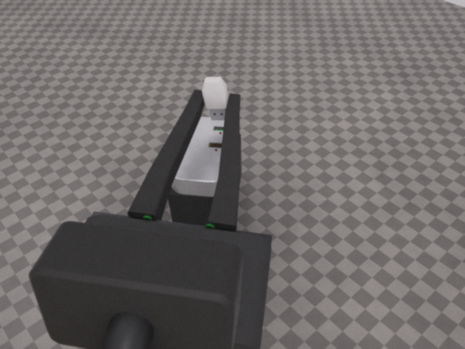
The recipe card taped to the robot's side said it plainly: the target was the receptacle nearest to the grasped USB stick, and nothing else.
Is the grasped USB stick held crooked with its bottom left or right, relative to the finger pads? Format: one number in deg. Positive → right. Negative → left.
9
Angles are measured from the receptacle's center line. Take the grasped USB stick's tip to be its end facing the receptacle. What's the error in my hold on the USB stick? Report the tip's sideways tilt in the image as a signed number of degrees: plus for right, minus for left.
6°
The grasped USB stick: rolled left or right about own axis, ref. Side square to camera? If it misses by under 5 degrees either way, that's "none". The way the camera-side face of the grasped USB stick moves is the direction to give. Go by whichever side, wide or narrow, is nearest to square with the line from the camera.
left
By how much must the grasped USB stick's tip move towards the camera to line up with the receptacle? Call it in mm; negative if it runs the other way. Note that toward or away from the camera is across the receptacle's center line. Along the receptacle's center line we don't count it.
0
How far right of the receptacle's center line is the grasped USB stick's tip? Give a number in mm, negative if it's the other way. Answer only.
-1
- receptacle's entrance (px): (221,128)
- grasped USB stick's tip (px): (219,118)
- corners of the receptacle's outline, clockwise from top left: (214,126), (230,127), (229,131), (212,130)
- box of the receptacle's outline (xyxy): [212, 126, 230, 131]
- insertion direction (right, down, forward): [0.03, 0.72, 0.70]
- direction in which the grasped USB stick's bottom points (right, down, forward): [0.13, 0.72, 0.68]
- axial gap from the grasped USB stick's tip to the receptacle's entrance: 10 mm
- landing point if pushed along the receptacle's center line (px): (220,129)
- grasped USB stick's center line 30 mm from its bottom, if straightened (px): (217,83)
